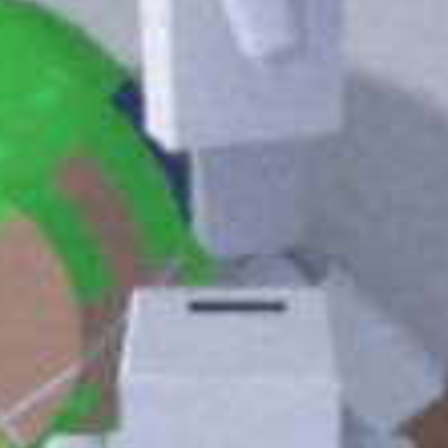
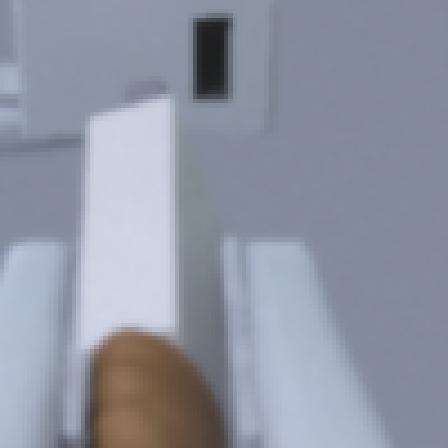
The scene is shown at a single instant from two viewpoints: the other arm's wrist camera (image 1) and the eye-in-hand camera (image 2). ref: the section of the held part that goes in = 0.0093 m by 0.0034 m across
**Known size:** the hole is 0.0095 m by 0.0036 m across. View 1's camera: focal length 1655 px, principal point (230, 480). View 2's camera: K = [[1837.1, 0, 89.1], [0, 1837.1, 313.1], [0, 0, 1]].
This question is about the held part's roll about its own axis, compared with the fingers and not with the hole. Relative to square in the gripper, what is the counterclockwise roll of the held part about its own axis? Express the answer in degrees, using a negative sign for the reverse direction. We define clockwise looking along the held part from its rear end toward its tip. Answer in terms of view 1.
18
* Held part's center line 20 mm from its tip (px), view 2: (159, 239)
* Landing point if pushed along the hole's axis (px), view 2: (155, 69)
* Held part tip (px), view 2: (158, 112)
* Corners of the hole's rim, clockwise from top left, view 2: (193, 17), (232, 16), (230, 100), (192, 101)
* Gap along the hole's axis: 7.4 mm
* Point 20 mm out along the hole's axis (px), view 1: (237, 99)
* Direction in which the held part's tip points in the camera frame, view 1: [0.03, 0.89, 0.45]

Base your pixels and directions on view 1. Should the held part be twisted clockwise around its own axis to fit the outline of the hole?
Yes
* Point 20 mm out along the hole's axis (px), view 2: (225, 182)
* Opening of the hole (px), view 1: (237, 306)

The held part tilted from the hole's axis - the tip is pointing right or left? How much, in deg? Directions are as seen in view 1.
1 degree right

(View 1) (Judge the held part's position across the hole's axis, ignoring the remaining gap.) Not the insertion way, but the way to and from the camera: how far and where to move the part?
5.4 mm farther from the camera
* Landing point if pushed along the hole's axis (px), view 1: (247, 324)
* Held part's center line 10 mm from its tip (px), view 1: (245, 142)

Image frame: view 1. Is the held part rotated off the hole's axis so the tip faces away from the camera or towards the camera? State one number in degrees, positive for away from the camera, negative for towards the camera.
2

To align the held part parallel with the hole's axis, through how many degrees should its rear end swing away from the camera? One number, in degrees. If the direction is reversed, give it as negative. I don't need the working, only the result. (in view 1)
2
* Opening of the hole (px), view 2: (212, 59)
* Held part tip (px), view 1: (247, 248)

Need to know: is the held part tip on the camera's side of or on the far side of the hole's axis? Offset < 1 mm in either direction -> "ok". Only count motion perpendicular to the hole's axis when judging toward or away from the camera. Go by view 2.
ok
